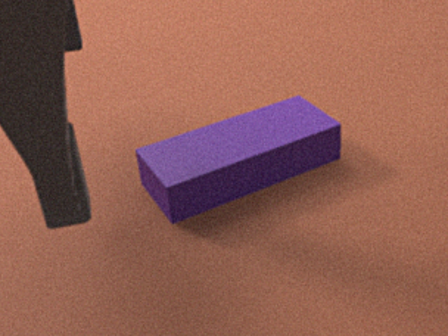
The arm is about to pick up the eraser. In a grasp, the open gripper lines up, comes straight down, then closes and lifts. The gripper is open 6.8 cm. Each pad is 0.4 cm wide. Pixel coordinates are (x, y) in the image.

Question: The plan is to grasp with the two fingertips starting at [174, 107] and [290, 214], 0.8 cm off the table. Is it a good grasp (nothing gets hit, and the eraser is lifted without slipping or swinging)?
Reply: Yes
